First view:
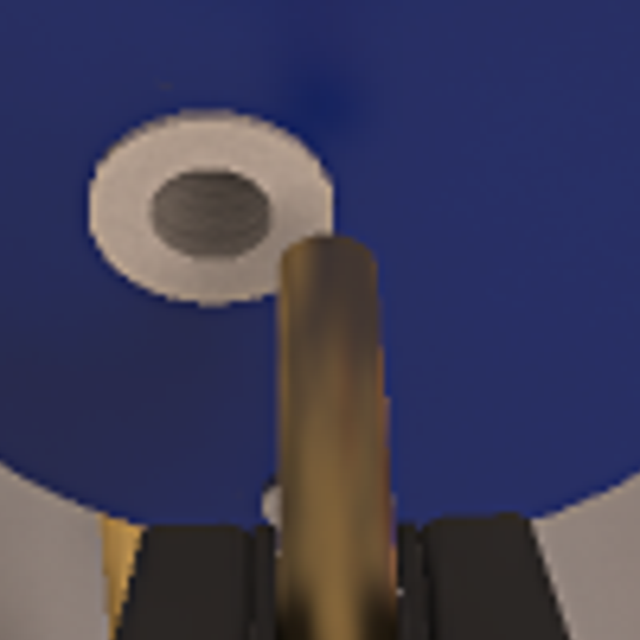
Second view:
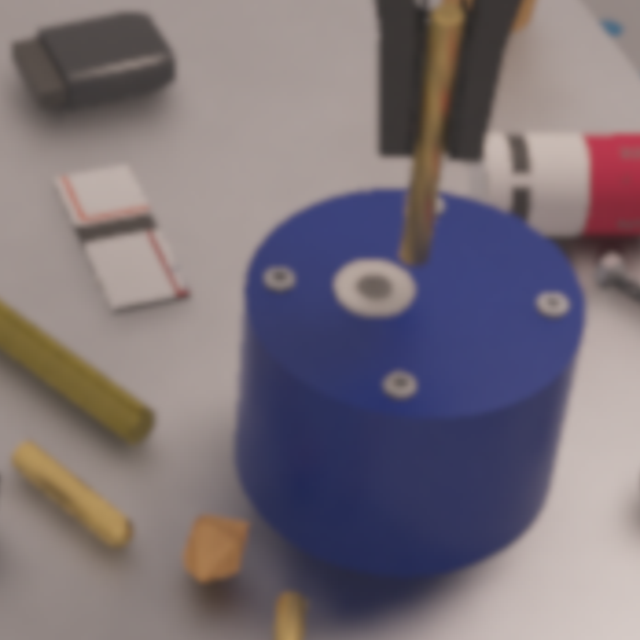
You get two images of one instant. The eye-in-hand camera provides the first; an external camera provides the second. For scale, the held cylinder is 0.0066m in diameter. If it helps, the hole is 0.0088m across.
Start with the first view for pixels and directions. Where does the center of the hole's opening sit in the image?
[210, 215]

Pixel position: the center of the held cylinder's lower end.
[327, 264]

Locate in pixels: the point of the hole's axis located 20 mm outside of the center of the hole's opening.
[203, 411]

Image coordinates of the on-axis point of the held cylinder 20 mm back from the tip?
[334, 475]

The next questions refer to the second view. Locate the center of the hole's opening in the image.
[374, 286]

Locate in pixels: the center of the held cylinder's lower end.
[414, 258]

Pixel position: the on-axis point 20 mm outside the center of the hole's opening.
[382, 216]

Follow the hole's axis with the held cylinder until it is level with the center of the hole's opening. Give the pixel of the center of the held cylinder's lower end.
[410, 284]

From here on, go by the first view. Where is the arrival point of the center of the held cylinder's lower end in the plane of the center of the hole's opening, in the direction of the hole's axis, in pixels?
[324, 195]

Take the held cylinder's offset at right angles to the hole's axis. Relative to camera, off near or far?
Near
